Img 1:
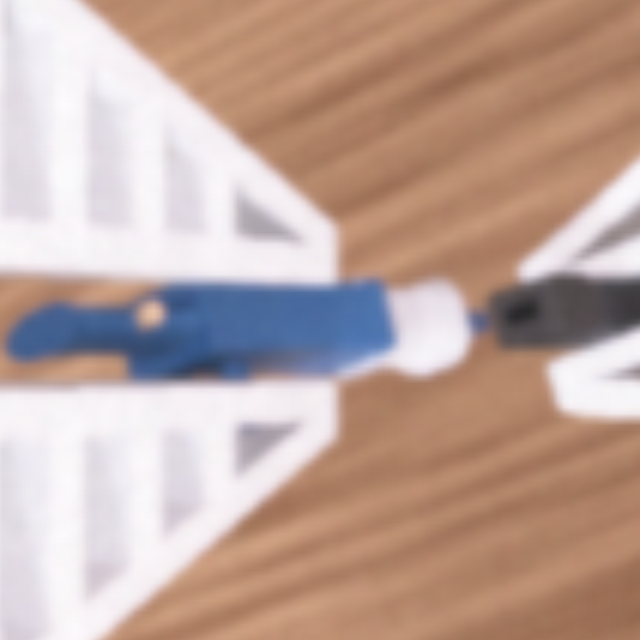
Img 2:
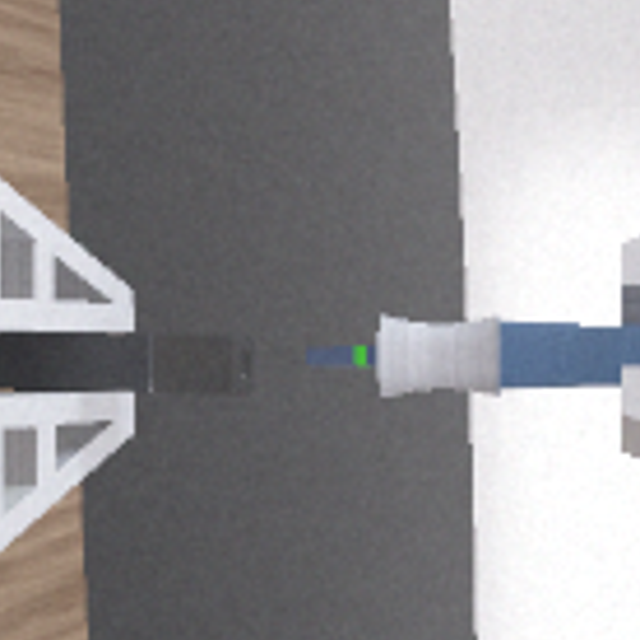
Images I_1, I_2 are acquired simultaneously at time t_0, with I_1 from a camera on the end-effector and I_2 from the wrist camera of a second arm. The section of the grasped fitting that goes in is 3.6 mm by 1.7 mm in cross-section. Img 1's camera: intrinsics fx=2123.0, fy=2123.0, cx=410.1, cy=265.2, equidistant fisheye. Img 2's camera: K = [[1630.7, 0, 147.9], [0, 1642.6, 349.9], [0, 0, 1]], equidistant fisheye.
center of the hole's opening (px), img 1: [521, 311]
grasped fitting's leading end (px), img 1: [474, 326]
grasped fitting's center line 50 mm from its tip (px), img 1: [65, 332]
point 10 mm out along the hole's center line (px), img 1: [459, 310]
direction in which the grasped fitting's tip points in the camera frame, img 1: [0.59, 0.01, 0.81]
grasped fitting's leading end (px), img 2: [309, 356]
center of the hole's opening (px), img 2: [247, 364]
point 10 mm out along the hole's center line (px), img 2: [354, 365]
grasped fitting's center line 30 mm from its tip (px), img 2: [634, 356]
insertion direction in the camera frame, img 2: [-0.96, -0.01, 0.27]
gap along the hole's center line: 5.5 mm
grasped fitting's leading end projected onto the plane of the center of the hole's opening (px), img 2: [251, 356]
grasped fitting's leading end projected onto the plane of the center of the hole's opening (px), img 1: [507, 326]
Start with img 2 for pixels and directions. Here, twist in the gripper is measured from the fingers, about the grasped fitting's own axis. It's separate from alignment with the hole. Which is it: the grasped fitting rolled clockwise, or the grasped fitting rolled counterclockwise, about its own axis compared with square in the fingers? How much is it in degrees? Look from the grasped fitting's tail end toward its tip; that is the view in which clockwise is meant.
Unclear from this view: probably between 12° clockwise and 29° counterclockwise. I'd look again from closer, or from another side.
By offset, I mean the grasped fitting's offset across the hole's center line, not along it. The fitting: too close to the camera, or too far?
Too far
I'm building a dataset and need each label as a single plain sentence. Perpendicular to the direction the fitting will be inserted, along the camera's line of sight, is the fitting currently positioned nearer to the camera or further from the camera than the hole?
It is positioned further from the camera.
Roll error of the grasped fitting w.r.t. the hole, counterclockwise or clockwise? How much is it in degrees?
Unclear from this view: somewhere between 7° clockwise and 34° counterclockwise. A closer look or another angle would help.
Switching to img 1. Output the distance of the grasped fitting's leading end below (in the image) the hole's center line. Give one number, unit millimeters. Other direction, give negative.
1.4
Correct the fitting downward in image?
No
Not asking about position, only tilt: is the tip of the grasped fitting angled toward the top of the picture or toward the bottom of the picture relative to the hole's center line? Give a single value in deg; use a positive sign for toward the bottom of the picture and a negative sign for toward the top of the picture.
-1
